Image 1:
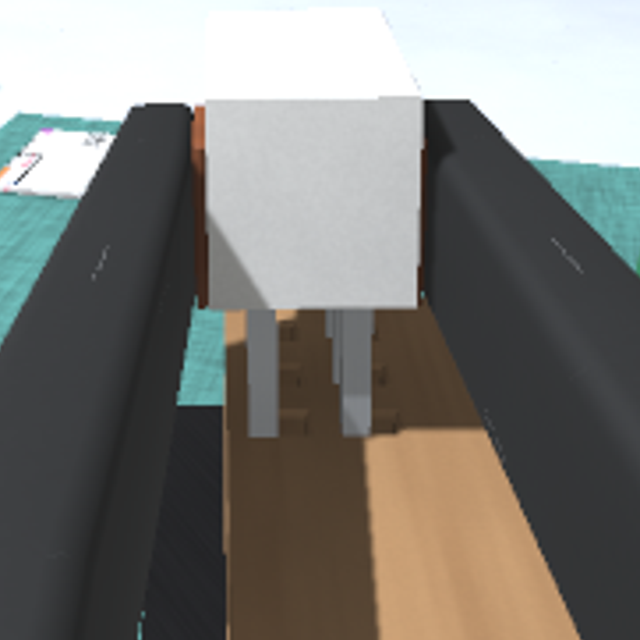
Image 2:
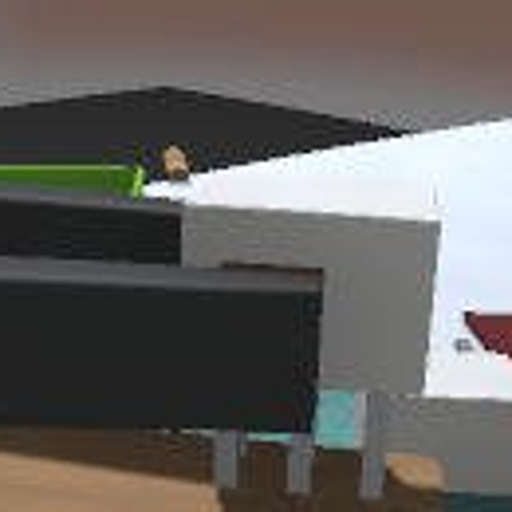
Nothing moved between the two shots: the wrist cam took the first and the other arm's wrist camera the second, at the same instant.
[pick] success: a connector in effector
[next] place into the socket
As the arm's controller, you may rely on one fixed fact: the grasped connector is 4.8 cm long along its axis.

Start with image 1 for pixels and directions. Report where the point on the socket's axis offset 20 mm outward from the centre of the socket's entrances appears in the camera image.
[329, 243]
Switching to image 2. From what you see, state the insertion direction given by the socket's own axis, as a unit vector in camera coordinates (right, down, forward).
[-0.09, 0.90, 0.42]
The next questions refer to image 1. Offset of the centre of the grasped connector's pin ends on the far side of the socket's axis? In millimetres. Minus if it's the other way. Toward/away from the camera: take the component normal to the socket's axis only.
-2.2
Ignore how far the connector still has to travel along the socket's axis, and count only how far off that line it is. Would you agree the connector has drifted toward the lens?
Yes
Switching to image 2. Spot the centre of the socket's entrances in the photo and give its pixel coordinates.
[310, 484]
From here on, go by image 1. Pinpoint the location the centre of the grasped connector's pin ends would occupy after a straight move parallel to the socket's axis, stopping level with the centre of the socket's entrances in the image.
[302, 380]
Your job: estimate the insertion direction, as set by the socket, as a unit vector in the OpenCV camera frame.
[0.00, 0.97, 0.25]
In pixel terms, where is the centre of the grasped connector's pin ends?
[302, 376]
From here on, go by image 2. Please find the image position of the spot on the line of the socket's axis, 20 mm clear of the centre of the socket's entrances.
[319, 376]
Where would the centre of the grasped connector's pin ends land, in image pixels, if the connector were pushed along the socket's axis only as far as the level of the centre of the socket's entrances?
[301, 473]
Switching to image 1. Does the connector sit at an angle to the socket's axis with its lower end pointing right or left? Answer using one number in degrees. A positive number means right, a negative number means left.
1
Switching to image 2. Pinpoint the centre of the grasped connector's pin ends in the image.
[301, 470]
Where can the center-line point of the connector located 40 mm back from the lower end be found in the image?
[314, 243]
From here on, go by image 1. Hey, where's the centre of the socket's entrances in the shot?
[325, 373]
